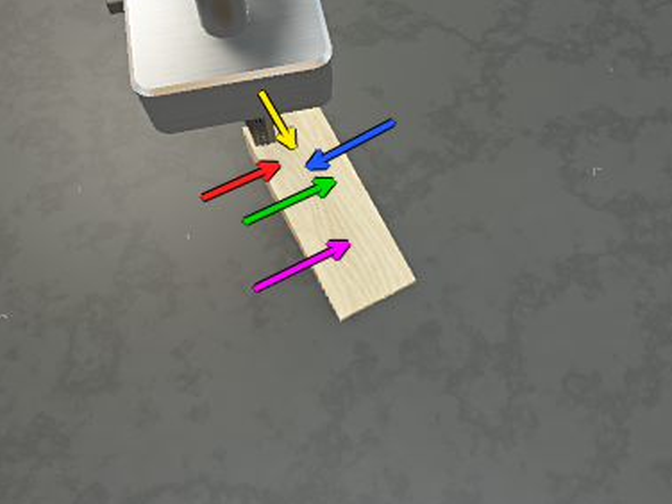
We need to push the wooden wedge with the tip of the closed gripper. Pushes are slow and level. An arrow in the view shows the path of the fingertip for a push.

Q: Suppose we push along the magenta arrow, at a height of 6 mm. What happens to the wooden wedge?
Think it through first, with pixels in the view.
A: The push goes from [256, 288] to [346, 244].
In the view, it goes mostly right.
The center of mass is at [314, 185].
The push's line passes below the center of mass.
Pushing right, below the center of mass, turns it counterclockwise.
Answer: It slides, and turns counterclockwise by about 25° (seen from above).
